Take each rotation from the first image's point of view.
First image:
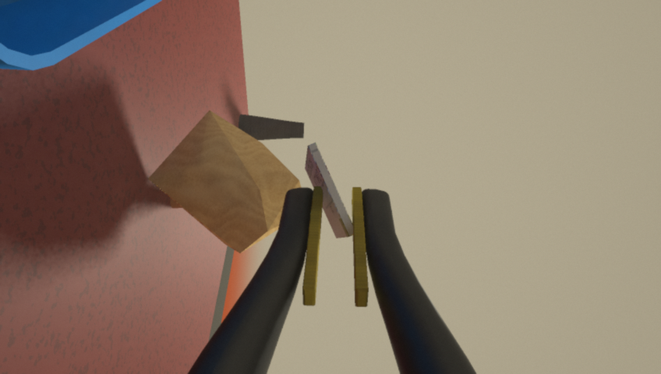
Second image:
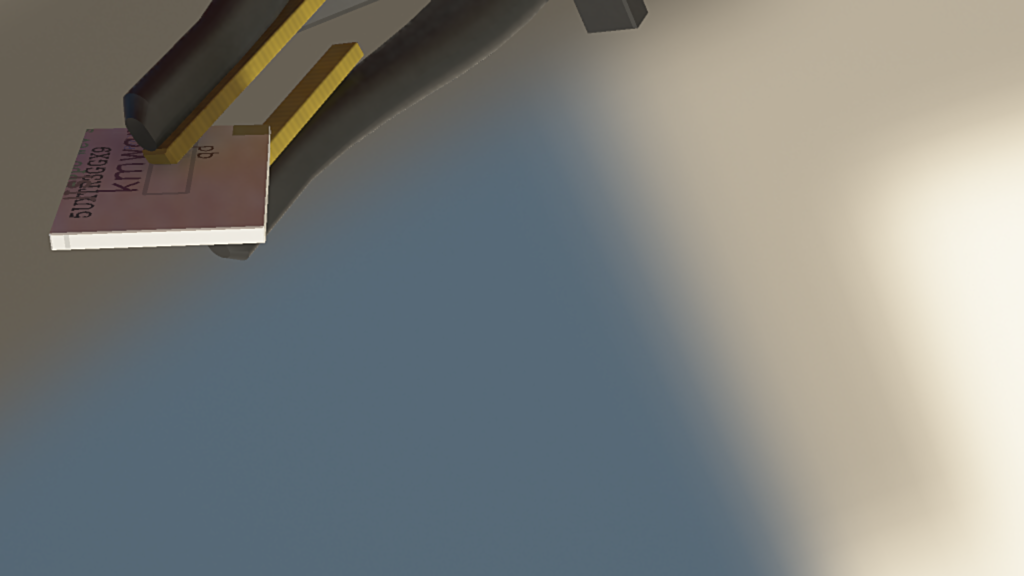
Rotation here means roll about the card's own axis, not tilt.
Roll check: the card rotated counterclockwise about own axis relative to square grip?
Yes
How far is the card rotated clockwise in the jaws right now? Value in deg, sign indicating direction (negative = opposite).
-25.7
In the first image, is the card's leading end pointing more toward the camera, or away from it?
Away
